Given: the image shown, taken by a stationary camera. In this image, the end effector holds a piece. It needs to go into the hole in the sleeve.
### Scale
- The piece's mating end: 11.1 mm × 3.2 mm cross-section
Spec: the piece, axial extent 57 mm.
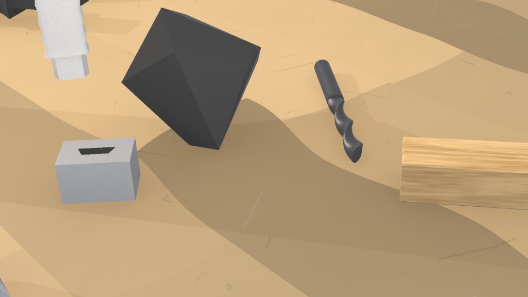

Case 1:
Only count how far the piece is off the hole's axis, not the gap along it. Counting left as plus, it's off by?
3.2 mm
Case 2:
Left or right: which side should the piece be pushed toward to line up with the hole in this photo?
right
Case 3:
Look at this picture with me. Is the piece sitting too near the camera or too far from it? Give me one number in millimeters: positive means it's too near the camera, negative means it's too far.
-13.7 mm
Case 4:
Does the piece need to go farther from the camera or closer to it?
Closer to the camera, by 13.7 mm.
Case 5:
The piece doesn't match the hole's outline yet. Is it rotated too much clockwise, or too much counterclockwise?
It's rotated too much counterclockwise.
